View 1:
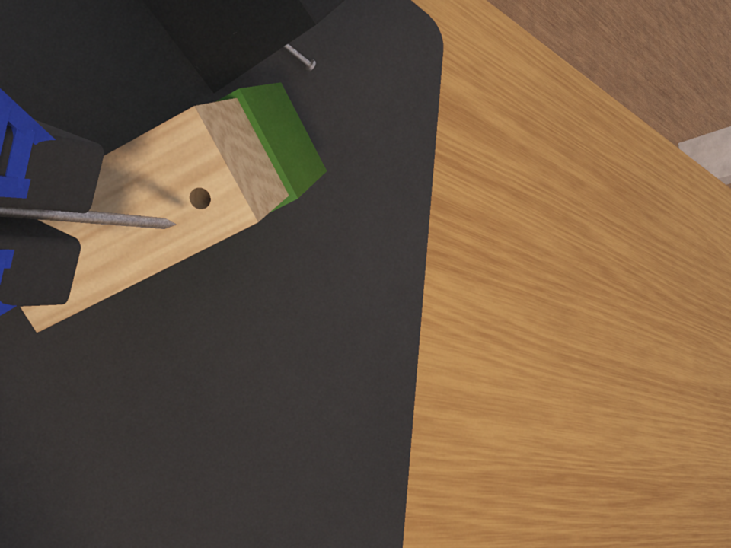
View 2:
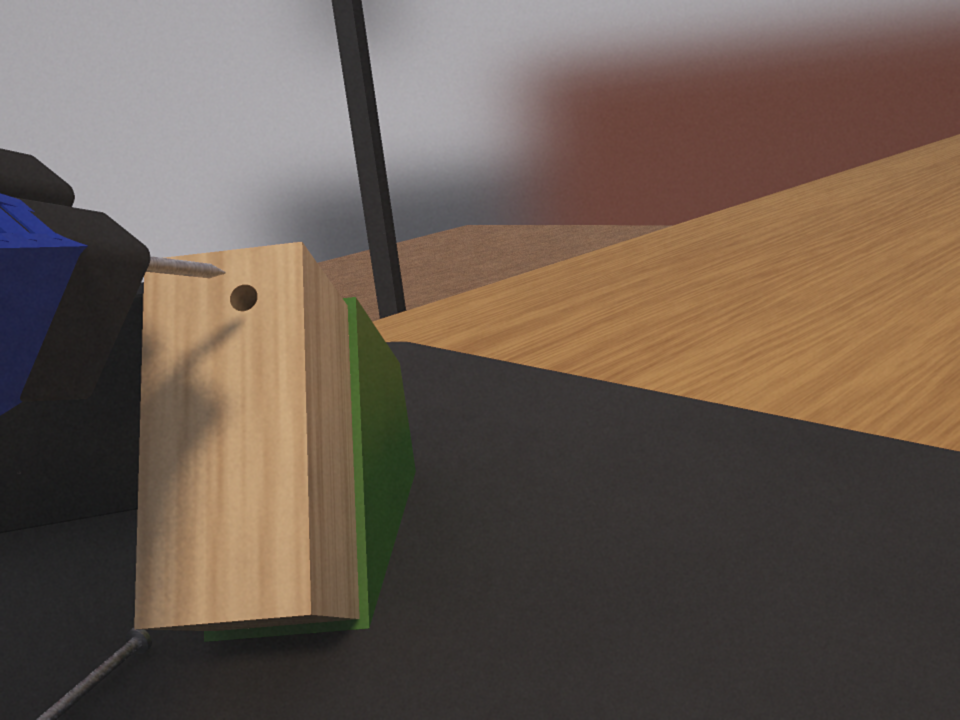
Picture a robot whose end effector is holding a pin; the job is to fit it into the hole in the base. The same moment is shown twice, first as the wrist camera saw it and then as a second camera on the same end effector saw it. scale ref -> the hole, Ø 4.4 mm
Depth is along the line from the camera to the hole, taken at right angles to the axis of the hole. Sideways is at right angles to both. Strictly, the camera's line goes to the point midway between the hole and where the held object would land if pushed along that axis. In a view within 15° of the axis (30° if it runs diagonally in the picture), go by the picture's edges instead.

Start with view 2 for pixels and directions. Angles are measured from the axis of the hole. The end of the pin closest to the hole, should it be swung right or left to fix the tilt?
It should be swung left.

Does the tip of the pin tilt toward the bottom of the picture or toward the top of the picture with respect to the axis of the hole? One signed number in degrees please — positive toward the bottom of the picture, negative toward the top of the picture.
-14

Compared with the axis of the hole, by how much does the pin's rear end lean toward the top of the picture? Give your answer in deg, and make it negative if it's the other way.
-14

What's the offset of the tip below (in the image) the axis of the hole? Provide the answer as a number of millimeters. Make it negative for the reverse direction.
1
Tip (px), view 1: [175, 224]
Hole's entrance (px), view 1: [200, 198]
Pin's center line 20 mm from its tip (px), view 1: [86, 216]
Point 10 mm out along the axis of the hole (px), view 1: [182, 208]
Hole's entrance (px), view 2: [243, 297]
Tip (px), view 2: [224, 272]
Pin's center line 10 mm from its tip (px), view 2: [170, 266]
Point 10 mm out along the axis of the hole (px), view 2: [219, 273]
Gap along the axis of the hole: 13 mm
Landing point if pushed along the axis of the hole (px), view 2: [256, 304]
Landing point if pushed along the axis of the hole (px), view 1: [199, 210]
